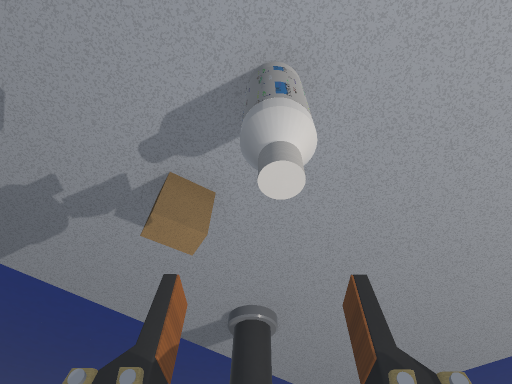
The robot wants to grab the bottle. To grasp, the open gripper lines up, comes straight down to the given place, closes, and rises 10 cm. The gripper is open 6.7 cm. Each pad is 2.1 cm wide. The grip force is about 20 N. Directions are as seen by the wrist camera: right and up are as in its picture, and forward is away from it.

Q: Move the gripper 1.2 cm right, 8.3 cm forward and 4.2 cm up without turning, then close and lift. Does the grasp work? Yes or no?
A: No
